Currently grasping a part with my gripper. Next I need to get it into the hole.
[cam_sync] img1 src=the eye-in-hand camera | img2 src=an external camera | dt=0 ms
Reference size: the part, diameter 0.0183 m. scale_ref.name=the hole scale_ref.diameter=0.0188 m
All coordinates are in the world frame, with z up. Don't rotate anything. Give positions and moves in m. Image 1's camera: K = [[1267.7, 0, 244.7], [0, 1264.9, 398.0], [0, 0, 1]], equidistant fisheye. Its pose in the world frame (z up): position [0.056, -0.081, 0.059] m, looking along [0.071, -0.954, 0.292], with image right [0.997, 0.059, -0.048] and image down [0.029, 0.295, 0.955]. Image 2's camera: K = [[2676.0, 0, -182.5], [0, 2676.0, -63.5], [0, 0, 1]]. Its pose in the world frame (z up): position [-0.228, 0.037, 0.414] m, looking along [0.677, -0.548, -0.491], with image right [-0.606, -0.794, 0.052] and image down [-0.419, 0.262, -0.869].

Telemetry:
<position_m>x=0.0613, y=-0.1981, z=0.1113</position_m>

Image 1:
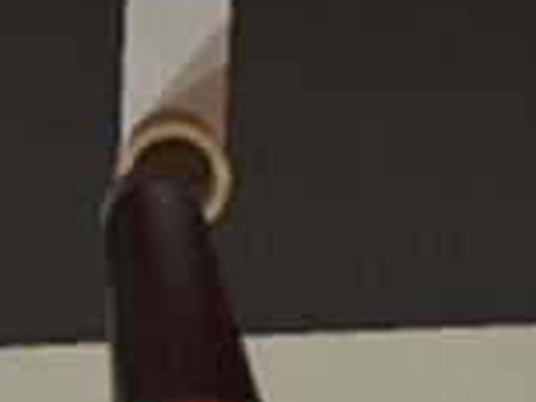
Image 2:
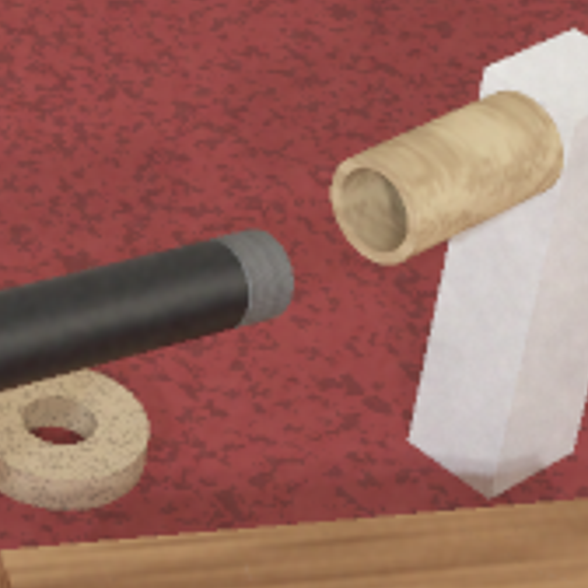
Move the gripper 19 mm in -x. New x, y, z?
x=0.0423, y=-0.1981, z=0.1113
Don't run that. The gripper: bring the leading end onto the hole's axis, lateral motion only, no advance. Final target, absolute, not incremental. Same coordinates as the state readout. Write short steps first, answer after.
Now at x=0.0613, y=-0.1981, z=0.1113
Move by x=0.0038, y=0.0000, z=-0.0011
x: 0.0613 + 0.0038 = 0.0651
y: -0.1981 + 0.0000 = -0.1981
z: 0.1113 - 0.0011 = 0.1102
Final answer: x=0.0651, y=-0.1981, z=0.1102
